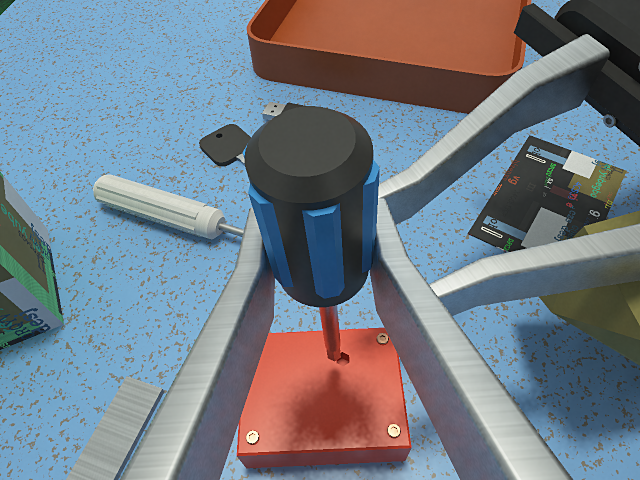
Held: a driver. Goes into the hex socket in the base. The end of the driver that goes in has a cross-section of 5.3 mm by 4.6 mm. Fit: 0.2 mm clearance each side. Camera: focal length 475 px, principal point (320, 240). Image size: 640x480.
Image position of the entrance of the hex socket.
(342, 359)
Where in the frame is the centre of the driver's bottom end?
(334, 354)
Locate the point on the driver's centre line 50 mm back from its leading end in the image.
(325, 289)
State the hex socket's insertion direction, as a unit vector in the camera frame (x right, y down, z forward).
[0.04, 0.59, 0.81]
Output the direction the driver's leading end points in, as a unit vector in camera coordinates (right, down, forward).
[0.07, 0.55, 0.83]
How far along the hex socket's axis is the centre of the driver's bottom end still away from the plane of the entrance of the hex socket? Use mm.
14 mm
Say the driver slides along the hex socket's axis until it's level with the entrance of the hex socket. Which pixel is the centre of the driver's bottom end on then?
(334, 369)
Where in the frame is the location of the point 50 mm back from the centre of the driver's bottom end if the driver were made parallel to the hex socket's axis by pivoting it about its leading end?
(331, 280)
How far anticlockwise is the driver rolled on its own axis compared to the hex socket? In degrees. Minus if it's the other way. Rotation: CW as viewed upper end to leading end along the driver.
+1
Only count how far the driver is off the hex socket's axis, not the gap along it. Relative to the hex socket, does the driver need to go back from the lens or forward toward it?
Back from the lens, 4 mm.
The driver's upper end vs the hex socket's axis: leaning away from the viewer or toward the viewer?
Toward
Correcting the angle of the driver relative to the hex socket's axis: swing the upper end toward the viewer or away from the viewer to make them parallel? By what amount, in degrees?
Away, 3°
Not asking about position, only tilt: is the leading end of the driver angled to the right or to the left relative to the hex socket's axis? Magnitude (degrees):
Right, 2°
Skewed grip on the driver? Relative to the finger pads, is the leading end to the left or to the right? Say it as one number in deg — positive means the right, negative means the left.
+2
